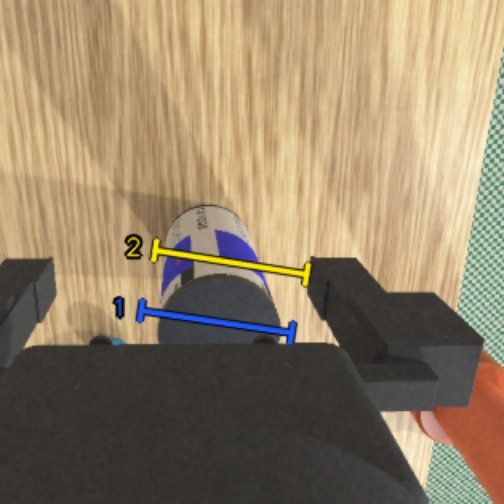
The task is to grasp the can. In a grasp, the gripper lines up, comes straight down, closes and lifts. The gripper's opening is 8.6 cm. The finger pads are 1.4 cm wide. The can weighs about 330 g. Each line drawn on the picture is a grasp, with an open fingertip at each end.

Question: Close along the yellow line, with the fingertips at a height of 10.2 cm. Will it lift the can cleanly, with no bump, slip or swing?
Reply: No.
